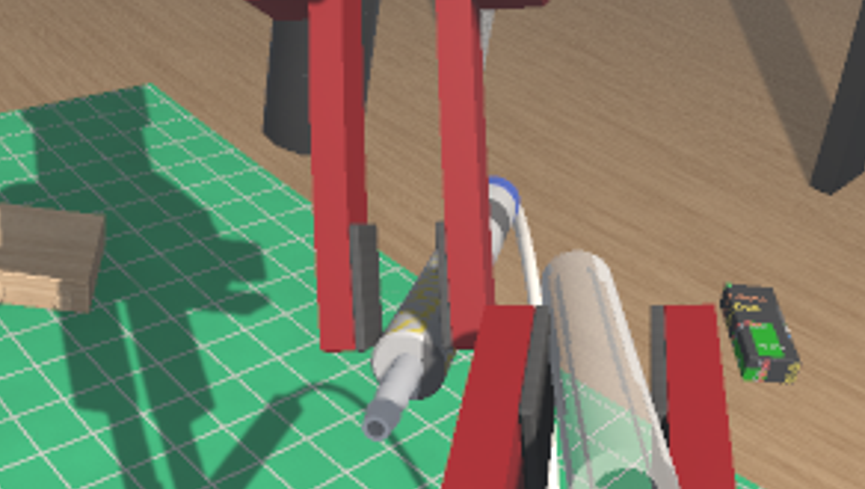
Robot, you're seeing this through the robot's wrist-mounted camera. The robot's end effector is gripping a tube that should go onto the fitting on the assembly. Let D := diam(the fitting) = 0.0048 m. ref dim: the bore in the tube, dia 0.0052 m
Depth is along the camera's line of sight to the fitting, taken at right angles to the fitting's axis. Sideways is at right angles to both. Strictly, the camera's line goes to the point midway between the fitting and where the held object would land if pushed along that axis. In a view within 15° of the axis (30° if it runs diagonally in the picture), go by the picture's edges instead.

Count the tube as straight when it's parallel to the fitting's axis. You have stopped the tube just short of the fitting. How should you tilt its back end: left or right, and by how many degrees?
Left, 7.5°

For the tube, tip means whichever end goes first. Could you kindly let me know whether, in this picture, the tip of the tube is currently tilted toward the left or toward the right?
The tip is tilted toward the left.

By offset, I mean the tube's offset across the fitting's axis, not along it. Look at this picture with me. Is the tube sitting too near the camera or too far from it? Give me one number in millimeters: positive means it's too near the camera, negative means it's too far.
+30.0 mm

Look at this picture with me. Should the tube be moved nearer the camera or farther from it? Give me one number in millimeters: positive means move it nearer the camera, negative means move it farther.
-30.0 mm

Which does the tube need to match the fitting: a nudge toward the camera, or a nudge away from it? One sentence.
It needs a nudge away from the camera.

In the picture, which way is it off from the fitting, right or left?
right
